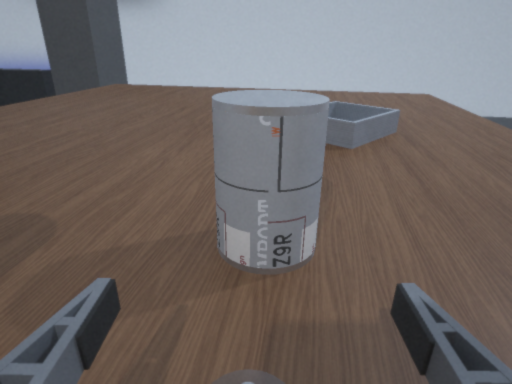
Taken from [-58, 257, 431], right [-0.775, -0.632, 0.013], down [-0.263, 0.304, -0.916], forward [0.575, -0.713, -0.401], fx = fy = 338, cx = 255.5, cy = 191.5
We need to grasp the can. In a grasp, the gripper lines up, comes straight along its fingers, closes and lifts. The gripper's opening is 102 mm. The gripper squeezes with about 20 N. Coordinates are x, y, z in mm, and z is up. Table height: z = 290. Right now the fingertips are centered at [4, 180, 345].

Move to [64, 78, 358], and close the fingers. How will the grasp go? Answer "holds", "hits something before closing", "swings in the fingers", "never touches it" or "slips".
holds

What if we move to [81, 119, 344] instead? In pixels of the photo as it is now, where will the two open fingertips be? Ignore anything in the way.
[140, 192] and [302, 194]

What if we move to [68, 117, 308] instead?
[162, 246] and [317, 249]

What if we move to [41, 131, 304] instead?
[171, 278] and [345, 281]
